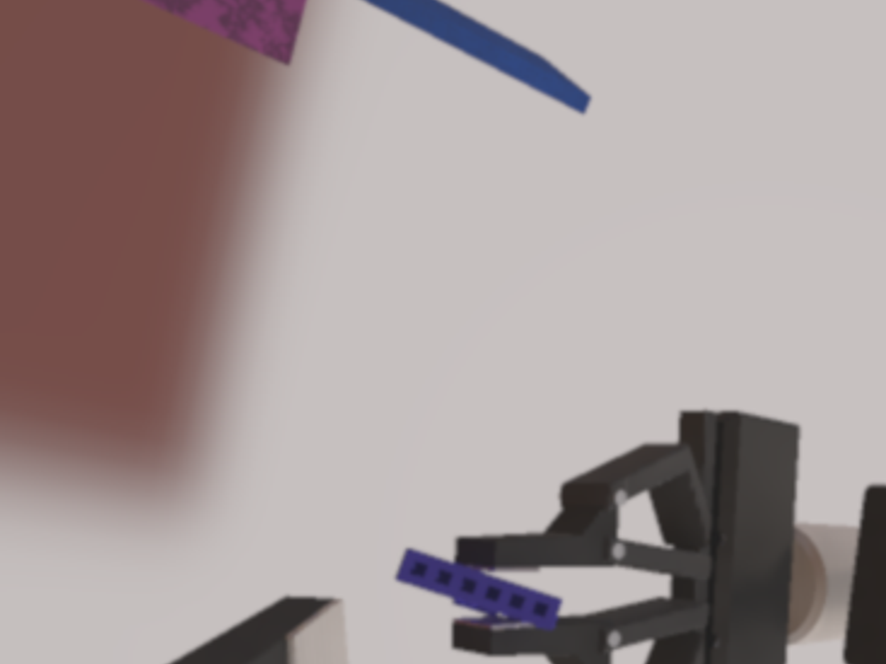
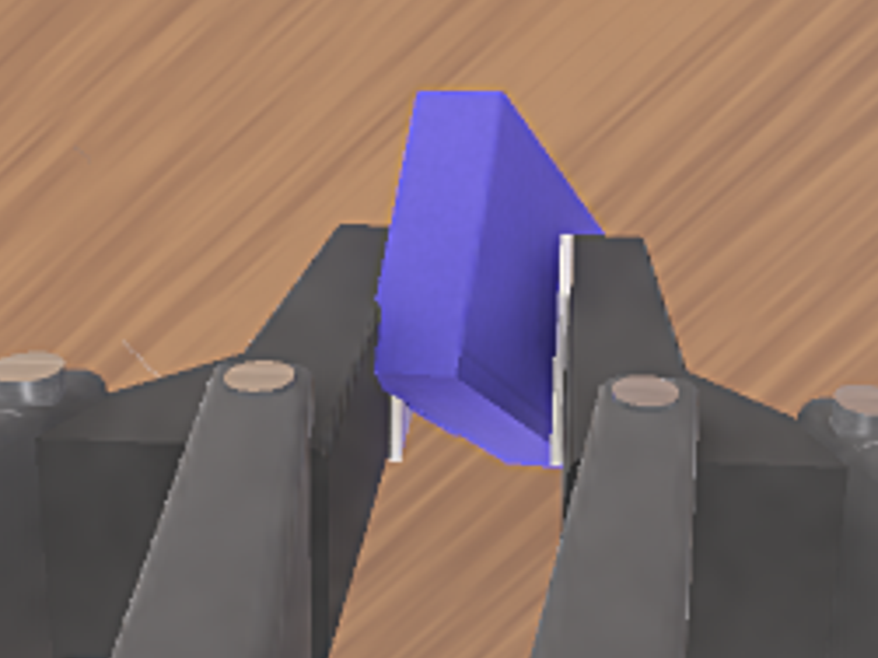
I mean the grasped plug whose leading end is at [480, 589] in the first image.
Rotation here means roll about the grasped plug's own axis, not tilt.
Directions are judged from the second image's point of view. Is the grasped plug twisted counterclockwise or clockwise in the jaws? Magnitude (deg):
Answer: counterclockwise, 17°

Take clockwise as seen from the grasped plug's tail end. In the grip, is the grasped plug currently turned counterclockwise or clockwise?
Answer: counterclockwise

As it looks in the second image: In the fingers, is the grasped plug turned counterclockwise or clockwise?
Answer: counterclockwise

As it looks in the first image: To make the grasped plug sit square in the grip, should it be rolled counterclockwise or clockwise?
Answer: counterclockwise
